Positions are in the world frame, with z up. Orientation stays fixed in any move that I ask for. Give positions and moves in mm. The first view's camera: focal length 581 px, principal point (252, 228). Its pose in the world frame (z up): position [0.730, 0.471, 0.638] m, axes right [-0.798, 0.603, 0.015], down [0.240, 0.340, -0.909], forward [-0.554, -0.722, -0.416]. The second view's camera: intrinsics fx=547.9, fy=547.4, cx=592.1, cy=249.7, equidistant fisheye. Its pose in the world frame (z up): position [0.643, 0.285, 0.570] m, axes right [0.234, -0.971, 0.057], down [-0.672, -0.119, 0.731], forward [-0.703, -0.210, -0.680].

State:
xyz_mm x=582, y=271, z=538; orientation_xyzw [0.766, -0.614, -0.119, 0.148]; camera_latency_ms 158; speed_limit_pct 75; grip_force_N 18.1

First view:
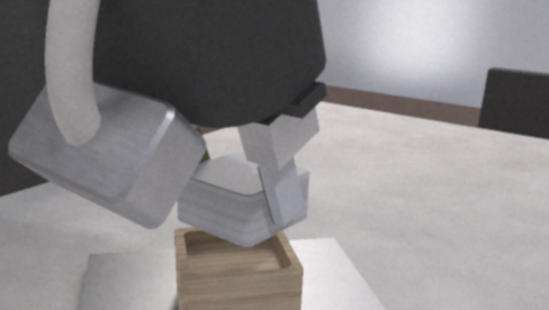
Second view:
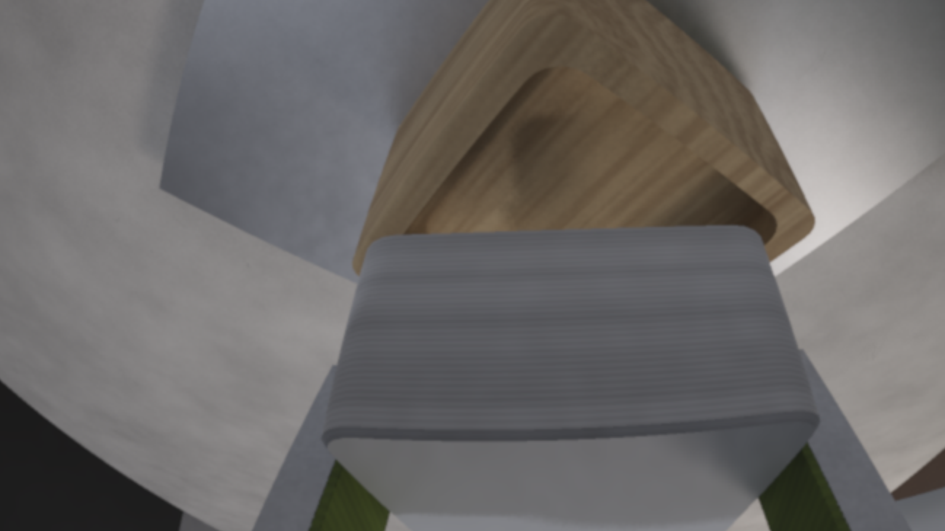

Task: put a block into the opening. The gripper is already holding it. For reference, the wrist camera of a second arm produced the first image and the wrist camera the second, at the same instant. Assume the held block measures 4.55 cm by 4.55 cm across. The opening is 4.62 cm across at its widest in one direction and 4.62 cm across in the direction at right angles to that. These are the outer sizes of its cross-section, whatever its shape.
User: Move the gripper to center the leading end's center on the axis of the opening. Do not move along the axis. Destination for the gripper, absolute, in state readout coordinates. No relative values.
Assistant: x=585, y=269, z=538
